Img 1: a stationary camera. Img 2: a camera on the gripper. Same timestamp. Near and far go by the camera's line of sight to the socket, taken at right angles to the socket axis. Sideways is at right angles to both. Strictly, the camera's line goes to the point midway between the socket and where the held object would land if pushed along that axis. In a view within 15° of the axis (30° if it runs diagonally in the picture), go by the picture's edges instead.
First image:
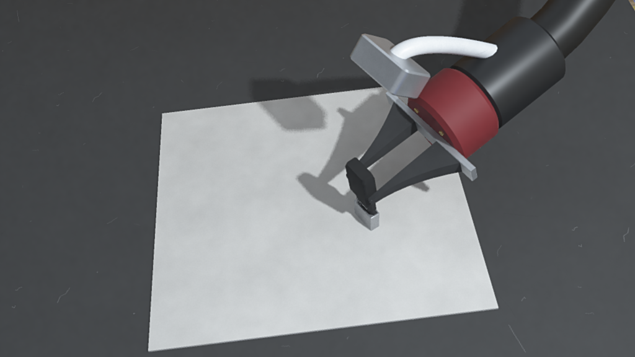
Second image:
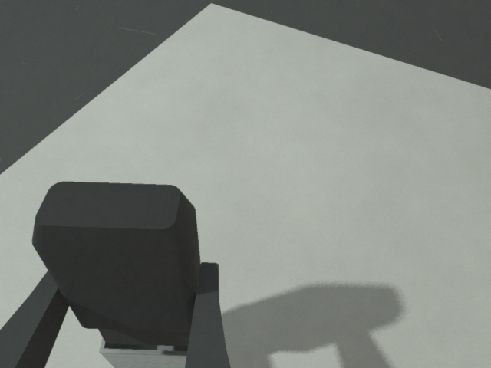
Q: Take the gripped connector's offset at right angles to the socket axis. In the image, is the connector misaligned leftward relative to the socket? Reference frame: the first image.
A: Yes

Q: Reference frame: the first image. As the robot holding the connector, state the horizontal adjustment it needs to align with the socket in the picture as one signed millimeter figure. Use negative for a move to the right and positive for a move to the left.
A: -1 mm

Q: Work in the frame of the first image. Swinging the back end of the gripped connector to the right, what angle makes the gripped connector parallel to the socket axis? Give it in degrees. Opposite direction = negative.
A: 5

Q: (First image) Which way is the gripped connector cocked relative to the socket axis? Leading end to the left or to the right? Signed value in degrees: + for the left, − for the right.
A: -5

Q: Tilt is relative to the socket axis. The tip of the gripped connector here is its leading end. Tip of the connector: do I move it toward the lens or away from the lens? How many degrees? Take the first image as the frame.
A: Toward the lens, 3°

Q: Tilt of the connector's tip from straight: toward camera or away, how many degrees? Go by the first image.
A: Away, 3°

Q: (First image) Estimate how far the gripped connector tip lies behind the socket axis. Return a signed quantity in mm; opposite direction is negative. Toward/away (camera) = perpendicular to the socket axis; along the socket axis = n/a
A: 1

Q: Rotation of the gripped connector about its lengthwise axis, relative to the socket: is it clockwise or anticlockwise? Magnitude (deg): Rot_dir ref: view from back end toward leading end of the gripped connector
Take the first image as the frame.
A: 0°

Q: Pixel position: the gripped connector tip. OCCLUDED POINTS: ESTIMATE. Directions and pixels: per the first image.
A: x=365, y=203

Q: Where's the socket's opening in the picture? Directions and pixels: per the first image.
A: x=366, y=206

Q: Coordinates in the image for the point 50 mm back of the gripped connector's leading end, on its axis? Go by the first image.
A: x=359, y=171

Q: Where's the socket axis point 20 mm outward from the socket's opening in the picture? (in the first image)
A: x=366, y=193

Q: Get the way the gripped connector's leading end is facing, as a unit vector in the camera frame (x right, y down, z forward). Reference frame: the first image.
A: [0.16, 0.57, 0.81]

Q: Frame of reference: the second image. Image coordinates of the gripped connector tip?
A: x=152, y=332

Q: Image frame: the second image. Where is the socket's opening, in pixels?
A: x=148, y=335

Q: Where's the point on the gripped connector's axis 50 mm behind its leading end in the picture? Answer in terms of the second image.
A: x=115, y=219

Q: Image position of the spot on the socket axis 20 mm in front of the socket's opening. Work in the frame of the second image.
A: x=135, y=310

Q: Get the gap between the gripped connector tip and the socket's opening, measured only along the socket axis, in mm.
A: 4 mm

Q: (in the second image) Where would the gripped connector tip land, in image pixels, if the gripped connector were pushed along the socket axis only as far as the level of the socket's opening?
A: x=154, y=336

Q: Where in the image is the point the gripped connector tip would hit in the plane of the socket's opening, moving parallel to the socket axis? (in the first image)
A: x=365, y=205
